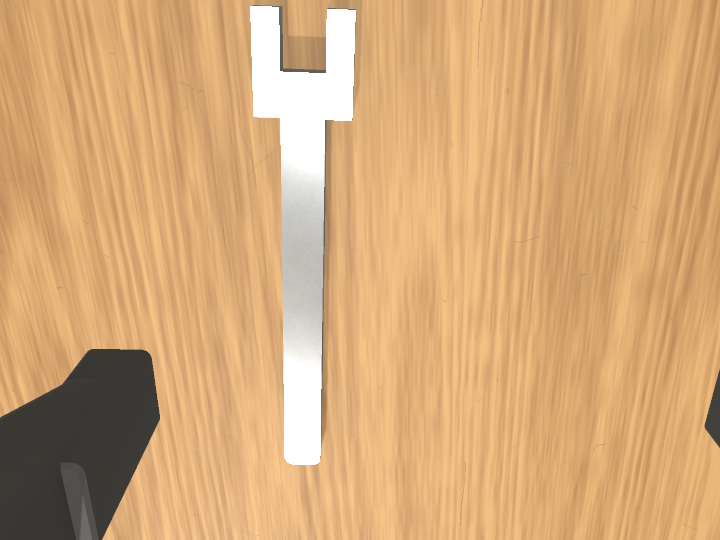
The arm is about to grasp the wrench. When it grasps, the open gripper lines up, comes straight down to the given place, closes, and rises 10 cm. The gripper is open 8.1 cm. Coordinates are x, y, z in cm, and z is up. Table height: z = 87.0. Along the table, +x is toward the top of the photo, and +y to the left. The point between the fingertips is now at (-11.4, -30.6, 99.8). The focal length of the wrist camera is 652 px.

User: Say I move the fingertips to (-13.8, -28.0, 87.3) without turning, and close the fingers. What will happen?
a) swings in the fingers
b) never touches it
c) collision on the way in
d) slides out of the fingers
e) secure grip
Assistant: e
